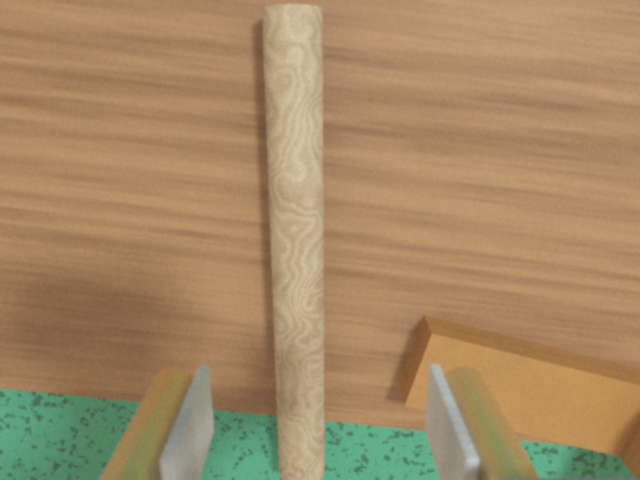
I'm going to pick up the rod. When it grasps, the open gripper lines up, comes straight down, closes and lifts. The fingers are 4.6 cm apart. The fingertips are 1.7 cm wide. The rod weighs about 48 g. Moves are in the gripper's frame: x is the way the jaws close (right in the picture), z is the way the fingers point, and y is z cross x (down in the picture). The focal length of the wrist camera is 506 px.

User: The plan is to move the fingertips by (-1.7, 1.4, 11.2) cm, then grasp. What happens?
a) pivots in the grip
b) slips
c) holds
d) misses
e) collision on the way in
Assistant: c

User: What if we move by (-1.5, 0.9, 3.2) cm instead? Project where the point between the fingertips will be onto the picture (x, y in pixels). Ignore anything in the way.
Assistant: (264, 356)

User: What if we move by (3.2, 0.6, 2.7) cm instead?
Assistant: (438, 356)

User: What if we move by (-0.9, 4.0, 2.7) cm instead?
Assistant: (287, 460)

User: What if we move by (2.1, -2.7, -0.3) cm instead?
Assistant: (429, 284)

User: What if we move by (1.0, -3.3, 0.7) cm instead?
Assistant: (364, 242)

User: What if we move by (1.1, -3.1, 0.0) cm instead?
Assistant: (376, 263)

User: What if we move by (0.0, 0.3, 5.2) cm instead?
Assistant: (318, 305)
